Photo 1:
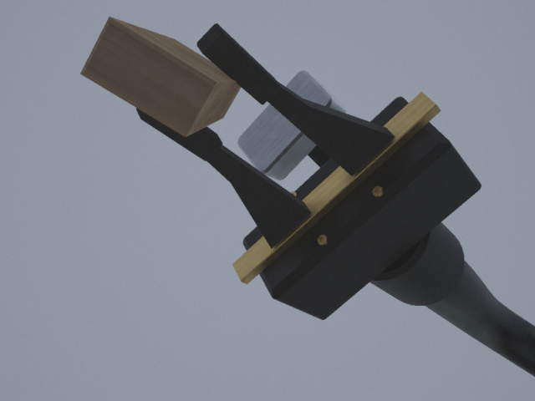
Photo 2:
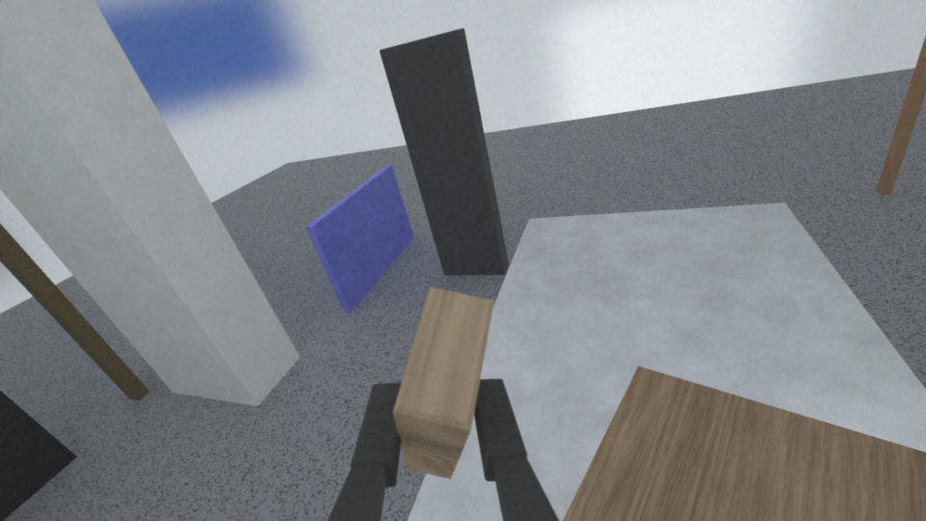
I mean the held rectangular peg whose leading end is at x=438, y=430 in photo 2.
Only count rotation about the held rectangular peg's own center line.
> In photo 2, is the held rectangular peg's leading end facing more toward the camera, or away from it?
Away

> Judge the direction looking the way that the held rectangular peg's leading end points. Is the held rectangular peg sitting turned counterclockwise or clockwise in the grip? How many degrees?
15° clockwise
